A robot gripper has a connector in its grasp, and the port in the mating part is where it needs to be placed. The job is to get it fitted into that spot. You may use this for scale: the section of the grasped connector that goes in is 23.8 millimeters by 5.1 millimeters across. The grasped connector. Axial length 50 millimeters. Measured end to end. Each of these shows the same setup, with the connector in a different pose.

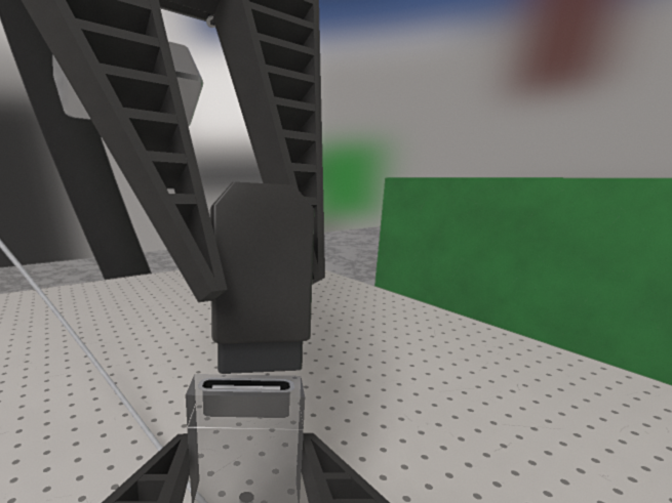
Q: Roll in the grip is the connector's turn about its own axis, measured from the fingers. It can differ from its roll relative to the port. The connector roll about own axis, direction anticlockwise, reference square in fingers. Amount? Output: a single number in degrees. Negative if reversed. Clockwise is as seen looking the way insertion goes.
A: -21

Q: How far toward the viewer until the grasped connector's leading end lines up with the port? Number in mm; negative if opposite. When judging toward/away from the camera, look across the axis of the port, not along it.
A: 1.2

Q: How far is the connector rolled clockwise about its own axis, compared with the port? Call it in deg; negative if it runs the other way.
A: -12

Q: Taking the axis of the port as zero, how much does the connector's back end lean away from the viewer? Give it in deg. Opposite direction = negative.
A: 9

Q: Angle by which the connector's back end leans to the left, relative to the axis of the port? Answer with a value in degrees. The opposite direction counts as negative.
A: 0

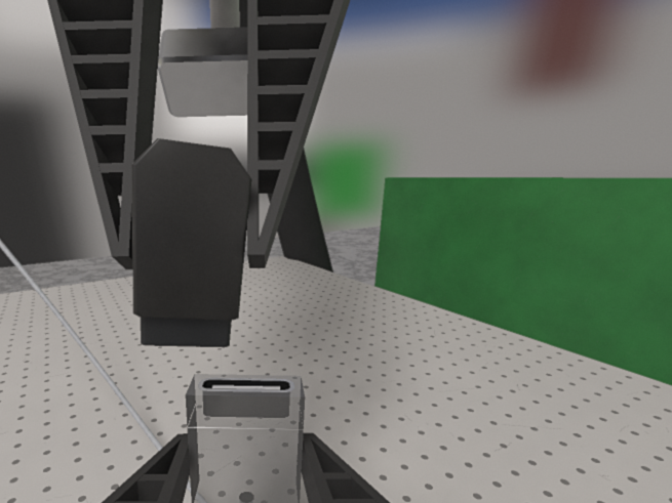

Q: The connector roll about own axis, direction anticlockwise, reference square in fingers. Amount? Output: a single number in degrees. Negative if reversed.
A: 12

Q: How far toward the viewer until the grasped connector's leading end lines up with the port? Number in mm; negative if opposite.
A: 3.1

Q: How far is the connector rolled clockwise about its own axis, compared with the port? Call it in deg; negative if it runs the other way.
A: -12

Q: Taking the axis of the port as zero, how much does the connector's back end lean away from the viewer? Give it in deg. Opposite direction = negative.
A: -3

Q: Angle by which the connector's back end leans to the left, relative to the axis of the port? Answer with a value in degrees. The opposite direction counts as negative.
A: -5

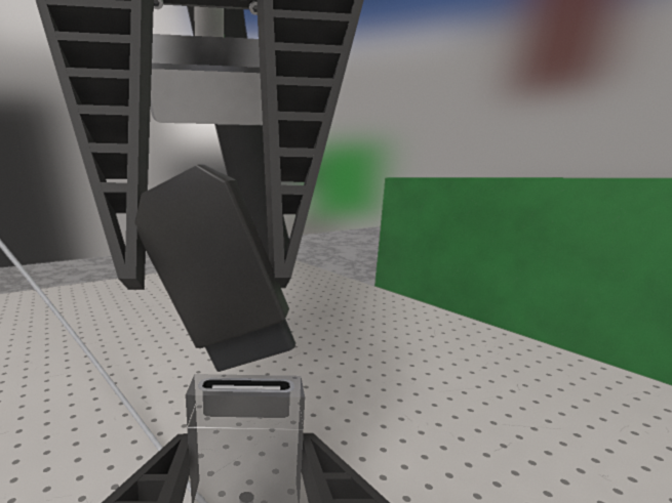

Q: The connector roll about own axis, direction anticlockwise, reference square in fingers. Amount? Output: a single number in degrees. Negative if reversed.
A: -19

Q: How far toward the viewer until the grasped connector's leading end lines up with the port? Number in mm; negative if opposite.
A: -0.2

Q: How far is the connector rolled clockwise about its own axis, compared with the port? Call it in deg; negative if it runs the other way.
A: 12

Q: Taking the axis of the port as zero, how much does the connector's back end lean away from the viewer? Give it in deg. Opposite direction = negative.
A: 1

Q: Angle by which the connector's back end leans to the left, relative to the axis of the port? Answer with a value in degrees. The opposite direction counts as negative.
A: 24

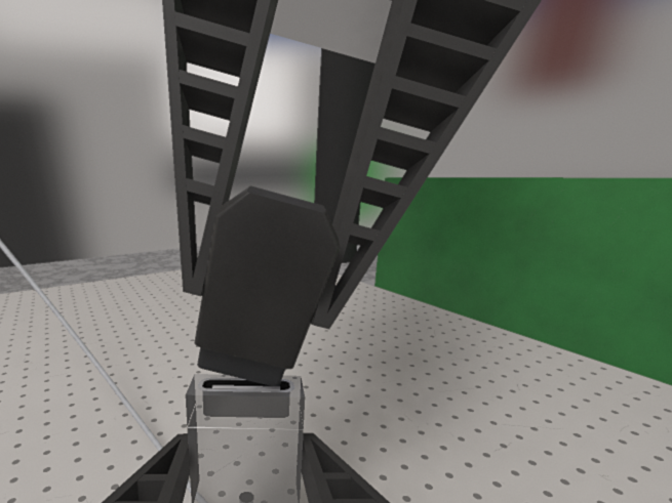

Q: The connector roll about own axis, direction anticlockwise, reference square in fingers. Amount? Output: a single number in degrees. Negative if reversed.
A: 0

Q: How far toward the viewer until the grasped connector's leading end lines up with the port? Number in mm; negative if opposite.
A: 1.1

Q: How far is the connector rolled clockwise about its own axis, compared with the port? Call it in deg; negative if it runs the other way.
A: 3

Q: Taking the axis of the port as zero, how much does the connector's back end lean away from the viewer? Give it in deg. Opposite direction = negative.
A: -19

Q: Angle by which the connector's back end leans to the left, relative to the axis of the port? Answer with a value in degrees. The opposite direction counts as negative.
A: -12

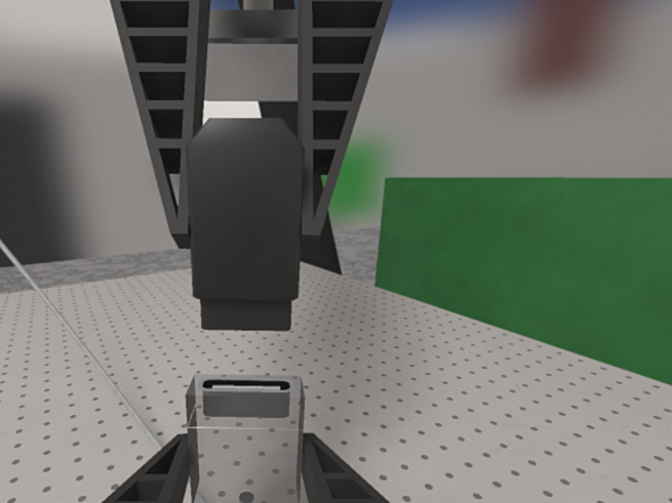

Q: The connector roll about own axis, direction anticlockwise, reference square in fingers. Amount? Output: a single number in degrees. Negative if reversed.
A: 0

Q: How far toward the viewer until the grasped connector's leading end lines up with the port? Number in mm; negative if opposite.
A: 0.0

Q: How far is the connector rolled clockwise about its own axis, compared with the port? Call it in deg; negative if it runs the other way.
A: 0

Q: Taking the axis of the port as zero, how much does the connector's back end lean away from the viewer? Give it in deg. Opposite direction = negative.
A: 0

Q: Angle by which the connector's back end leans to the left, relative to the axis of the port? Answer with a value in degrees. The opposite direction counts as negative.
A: 0

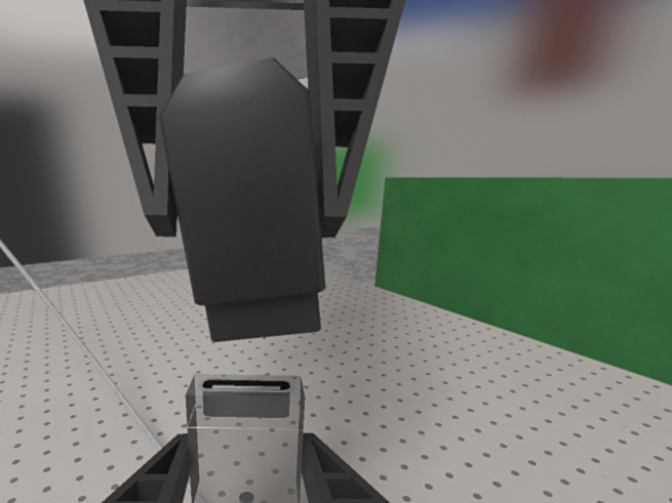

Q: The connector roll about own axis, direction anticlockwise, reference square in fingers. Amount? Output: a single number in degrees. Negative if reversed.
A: -6

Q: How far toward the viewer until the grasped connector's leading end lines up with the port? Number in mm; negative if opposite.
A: -18.7

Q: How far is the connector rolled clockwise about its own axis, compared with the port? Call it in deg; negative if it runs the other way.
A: 3

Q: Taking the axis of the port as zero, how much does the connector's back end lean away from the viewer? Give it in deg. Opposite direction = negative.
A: 1

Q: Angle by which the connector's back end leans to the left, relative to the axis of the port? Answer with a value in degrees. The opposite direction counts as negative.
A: 8

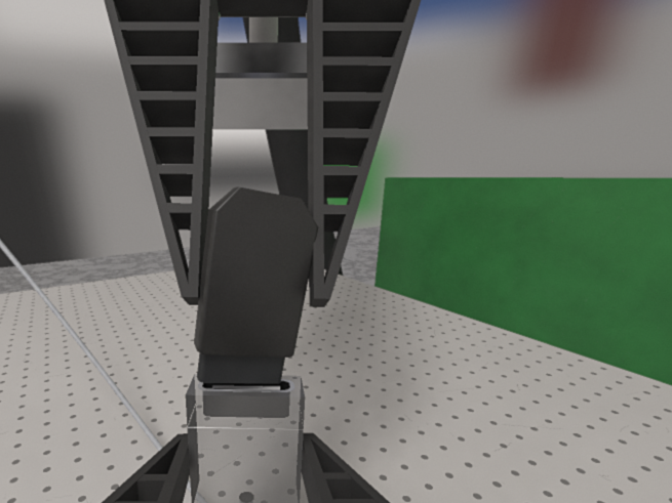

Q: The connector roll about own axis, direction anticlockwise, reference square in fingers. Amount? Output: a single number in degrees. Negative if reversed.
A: 18

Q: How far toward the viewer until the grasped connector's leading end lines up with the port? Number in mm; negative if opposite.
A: -0.5

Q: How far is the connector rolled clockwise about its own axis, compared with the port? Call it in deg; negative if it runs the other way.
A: -18

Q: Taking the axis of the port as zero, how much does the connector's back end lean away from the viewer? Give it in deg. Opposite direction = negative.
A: 2

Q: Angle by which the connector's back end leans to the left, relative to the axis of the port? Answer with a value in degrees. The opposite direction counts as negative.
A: -8

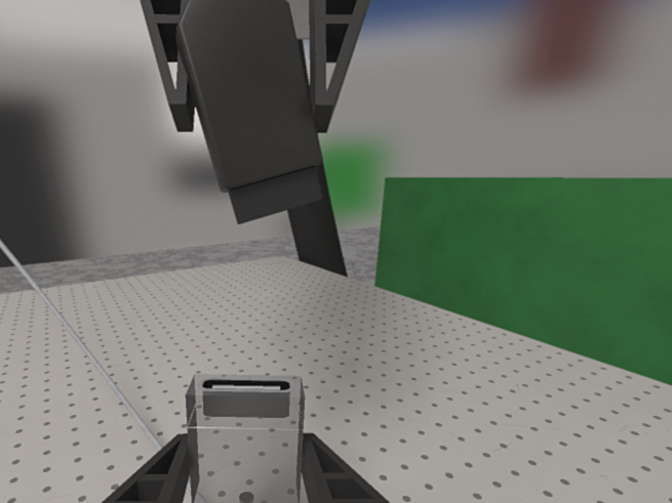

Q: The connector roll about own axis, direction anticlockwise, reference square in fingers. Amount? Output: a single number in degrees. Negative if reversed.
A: 15

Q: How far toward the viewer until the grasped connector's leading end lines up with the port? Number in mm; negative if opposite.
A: 8.4

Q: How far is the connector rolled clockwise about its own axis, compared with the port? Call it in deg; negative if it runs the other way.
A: -15

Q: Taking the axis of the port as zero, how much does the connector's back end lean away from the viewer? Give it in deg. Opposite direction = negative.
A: 1

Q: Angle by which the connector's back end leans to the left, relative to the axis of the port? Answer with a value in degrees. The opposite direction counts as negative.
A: 16
